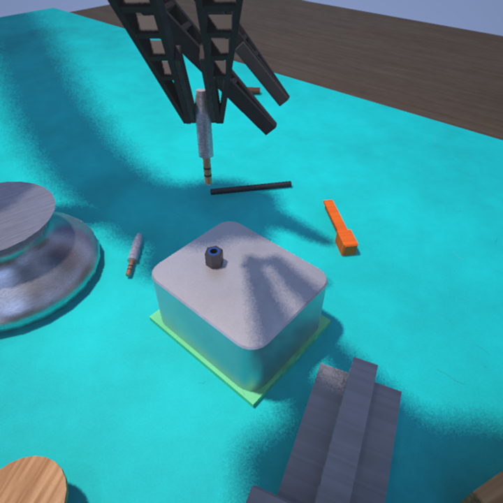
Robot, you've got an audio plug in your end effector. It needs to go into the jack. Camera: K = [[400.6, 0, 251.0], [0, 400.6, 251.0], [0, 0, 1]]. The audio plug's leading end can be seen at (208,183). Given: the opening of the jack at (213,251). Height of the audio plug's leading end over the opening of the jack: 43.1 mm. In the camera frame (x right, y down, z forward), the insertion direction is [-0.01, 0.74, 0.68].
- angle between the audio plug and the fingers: 39°
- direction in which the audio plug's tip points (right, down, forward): [0.01, 0.81, 0.58]
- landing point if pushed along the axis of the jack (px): (213,251)
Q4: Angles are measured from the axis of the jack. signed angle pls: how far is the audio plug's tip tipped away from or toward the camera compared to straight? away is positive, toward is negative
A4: -7°
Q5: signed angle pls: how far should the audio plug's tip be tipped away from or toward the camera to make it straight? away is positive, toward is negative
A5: +7°
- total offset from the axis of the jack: 0.1 mm
